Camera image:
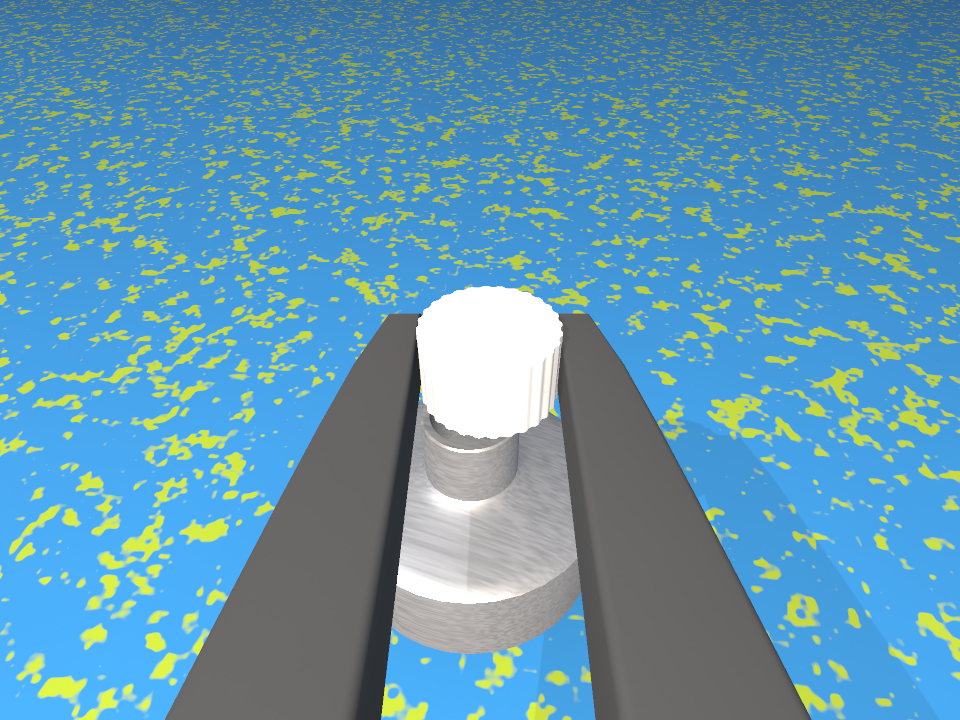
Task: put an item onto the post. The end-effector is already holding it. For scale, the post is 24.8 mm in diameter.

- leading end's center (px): (489, 388)
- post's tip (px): (470, 413)
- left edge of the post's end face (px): (422, 414)
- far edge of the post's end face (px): (470, 381)
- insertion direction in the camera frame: [0.00, 0.77, 0.64]
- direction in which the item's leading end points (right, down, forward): [0.00, 0.77, 0.64]
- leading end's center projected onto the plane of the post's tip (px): (489, 421)
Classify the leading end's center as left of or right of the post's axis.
right
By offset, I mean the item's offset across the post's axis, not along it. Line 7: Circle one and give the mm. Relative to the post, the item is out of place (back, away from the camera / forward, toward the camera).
Forward, toward the camera, 2.6 mm
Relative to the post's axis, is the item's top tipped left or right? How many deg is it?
0°
